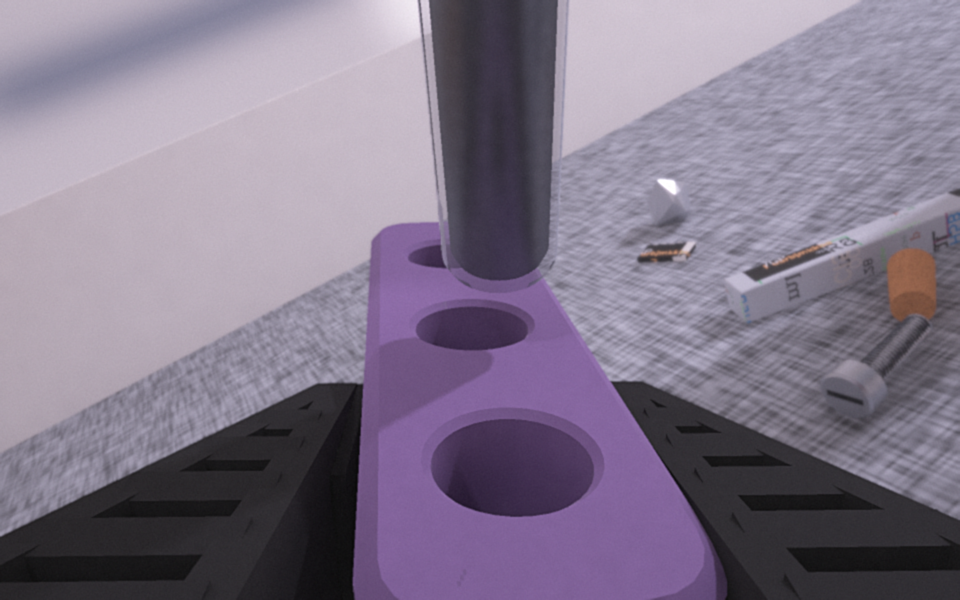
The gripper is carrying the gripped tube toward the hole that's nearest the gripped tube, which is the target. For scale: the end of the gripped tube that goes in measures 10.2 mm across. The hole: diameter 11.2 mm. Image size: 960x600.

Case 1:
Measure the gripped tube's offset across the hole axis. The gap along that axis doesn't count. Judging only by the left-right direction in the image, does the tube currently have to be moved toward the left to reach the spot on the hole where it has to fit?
Yes
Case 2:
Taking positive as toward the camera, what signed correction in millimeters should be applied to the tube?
-3.3 mm
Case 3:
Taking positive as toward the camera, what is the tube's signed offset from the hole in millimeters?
+3.3 mm
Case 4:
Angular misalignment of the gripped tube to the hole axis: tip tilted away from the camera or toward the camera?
away
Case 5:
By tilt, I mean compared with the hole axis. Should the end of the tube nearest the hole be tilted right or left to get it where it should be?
left
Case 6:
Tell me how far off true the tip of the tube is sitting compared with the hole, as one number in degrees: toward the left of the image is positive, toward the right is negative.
-3°
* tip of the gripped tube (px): (499, 259)
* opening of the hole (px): (472, 322)
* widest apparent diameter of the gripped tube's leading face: 102 px
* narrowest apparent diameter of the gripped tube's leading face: 64 px
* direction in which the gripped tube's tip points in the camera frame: [0.04, 0.74, 0.67]
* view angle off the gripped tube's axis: 51°
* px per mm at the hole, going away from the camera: 4.1
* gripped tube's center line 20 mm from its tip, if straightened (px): (505, 17)
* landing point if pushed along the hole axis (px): (498, 337)
